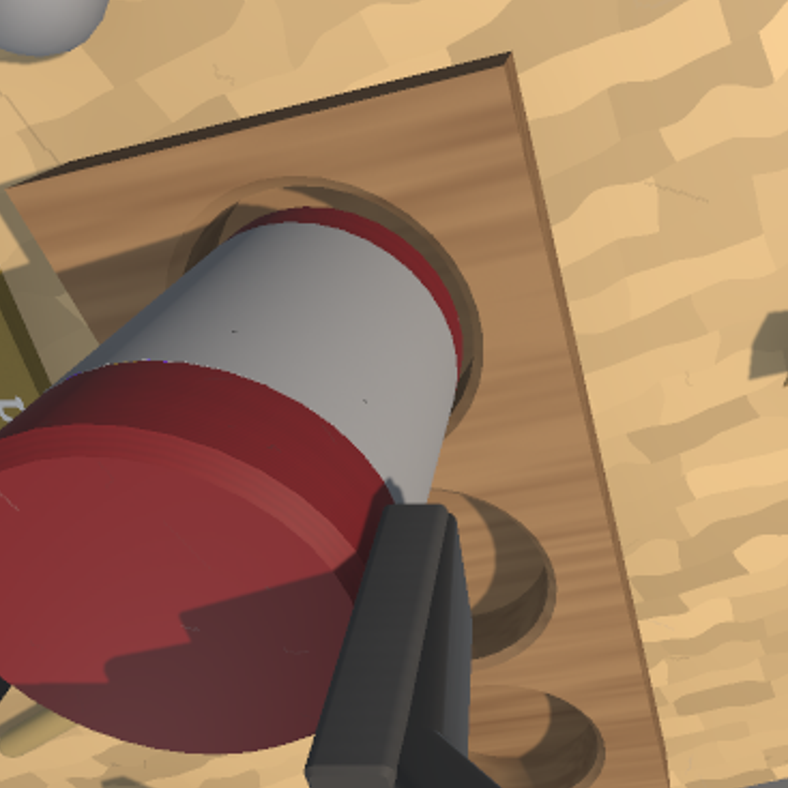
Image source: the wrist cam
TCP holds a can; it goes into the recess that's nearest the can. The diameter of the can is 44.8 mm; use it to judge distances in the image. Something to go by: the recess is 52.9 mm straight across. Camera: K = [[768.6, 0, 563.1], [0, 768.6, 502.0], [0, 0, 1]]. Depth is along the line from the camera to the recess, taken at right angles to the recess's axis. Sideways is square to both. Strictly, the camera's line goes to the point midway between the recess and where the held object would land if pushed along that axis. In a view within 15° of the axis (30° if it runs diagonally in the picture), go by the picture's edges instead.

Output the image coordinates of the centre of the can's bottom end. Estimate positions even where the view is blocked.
(337, 334)

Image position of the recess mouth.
(327, 341)

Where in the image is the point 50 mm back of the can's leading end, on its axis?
(237, 498)

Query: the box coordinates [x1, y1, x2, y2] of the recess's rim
[177, 189, 471, 462]

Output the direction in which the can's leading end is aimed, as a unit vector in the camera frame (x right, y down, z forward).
[0.01, -0.58, 0.81]

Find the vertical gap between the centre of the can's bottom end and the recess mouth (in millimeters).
3.0 mm

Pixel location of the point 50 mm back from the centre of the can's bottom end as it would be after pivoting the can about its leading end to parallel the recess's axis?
(238, 499)

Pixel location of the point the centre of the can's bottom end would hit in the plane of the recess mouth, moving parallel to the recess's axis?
(341, 327)

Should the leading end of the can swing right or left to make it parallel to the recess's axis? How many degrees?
0°

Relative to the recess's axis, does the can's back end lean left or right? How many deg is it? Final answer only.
0°

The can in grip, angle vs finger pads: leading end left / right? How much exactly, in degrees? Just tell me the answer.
0°

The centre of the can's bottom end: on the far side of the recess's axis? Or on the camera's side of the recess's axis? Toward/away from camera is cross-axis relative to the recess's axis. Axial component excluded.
camera's side

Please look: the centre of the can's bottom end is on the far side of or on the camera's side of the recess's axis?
camera's side

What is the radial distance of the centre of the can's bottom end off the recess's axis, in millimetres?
4.0 mm
